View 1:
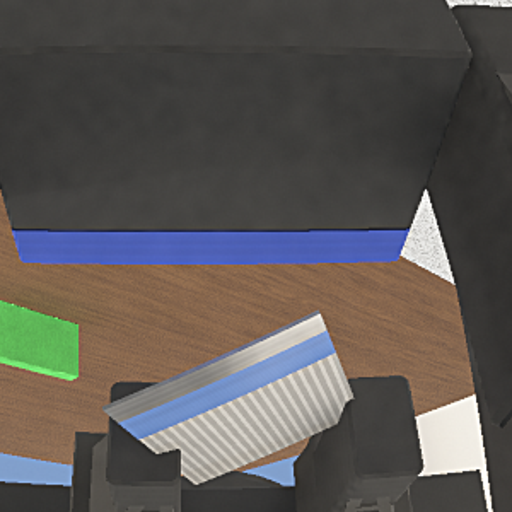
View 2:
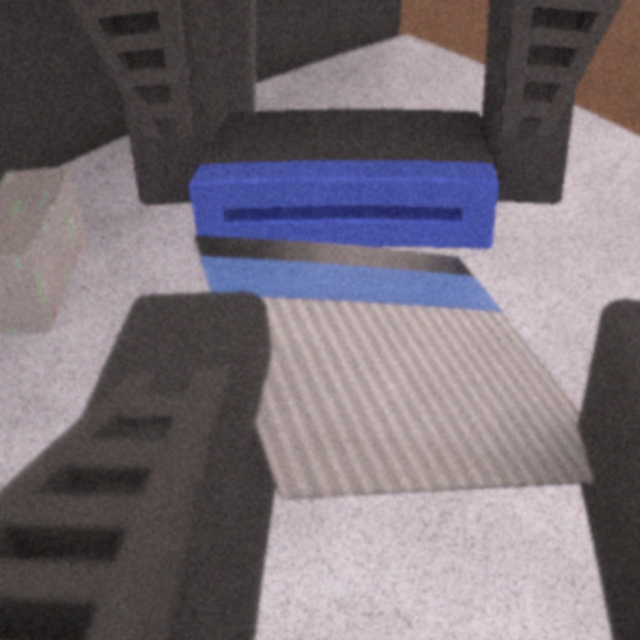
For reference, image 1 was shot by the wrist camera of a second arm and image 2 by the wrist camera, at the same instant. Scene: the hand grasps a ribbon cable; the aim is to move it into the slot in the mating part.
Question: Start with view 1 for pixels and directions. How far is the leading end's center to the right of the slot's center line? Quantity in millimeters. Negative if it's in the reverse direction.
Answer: +0.8
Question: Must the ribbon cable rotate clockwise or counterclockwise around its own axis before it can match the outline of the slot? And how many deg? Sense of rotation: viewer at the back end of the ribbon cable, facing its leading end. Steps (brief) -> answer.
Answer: Across its leading end, its midline runs from (107, 406) to (314, 314)
Matched to the slot, that would run from (104, 379) to (322, 342)
So it's rolled about 16° clockwise
=> 16° counterclockwise
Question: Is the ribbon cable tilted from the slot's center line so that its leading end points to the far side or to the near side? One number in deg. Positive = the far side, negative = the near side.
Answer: -3
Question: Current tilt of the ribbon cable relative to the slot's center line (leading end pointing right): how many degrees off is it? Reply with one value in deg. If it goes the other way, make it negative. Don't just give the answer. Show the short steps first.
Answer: Leading end at (209, 362)
30 mm back along its center line: (275, 447)
If it were straight, that would be at (201, 457)
The difference has a component of 72.3 px right
At about 7.04 px/mm, that's 72.3 / 7.04 = 10.3 mm
Its back end leans asin(10.3 / 30) = 20° that way, so its leading end points left
=> -20
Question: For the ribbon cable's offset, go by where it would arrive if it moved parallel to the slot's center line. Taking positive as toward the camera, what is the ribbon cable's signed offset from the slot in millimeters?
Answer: +5.2 mm
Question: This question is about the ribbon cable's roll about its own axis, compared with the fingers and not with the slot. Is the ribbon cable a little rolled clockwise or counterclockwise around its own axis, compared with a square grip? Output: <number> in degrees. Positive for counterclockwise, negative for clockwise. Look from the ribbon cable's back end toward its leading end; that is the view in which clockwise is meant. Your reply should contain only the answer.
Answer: -17
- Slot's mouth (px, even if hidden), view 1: (210, 226)
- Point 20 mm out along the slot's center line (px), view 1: (204, 334)
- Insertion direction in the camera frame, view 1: [0.00, -0.69, -0.73]
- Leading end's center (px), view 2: (334, 246)
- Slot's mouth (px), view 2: (342, 214)
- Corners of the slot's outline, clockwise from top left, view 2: (223, 210), (463, 209), (463, 222), (224, 223)
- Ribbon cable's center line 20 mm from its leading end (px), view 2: (413, 378)
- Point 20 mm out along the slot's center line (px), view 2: (330, 312)
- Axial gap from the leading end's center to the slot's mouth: 16.9 mm
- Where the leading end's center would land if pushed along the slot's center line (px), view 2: (344, 172)
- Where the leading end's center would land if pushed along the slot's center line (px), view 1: (216, 273)
